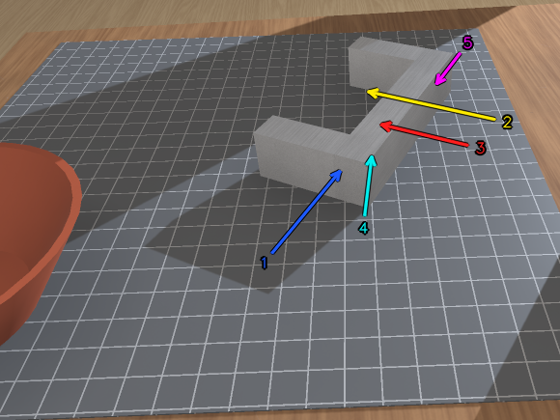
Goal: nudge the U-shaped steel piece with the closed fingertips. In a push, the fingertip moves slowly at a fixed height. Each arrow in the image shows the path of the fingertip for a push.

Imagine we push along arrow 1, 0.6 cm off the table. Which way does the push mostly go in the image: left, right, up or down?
up

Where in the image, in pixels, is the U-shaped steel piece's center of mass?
[378, 113]

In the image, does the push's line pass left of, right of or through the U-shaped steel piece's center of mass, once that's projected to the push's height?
Through it

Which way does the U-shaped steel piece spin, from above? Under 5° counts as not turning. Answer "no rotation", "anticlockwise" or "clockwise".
no rotation
